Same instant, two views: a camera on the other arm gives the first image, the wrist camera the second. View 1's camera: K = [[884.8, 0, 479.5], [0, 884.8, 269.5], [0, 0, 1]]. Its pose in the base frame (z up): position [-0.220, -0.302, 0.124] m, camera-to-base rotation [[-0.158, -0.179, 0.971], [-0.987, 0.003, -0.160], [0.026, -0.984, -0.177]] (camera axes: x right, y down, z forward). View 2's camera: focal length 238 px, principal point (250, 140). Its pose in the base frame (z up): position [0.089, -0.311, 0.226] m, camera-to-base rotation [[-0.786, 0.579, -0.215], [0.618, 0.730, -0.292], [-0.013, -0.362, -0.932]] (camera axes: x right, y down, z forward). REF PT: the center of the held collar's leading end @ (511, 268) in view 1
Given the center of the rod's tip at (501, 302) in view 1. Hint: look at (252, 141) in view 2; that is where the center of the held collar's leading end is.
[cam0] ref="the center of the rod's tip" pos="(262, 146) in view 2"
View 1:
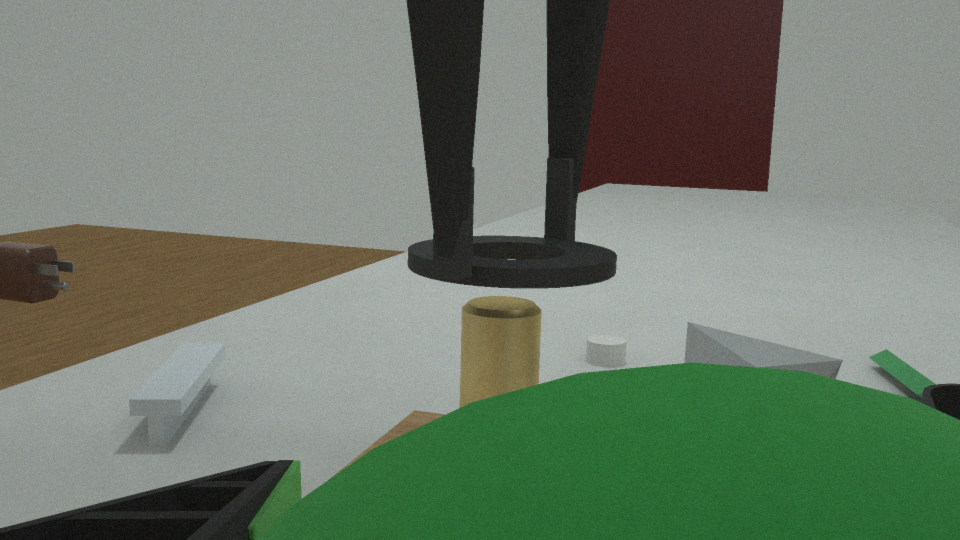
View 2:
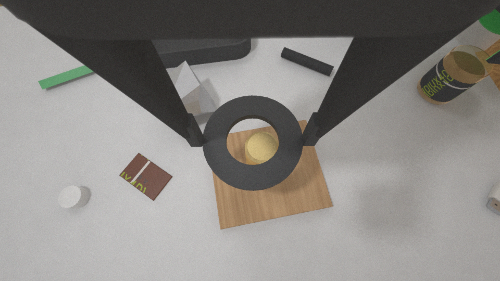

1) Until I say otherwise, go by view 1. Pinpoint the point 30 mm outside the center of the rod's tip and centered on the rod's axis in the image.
(504, 208)
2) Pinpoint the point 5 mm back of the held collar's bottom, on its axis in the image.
(511, 252)
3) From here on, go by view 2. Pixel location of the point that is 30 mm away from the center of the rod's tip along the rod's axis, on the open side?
(263, 129)
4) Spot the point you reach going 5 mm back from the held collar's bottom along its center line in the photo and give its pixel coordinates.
(252, 139)
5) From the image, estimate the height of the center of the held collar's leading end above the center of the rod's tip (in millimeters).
10 mm
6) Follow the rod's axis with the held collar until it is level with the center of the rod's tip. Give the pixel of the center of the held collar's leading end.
(252, 146)
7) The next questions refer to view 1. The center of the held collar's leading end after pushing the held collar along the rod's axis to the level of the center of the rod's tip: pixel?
(510, 299)
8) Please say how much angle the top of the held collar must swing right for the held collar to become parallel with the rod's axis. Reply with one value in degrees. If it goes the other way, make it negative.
0
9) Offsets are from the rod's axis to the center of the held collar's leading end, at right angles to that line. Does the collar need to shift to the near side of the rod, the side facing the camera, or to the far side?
near
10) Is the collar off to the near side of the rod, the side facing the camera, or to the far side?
far
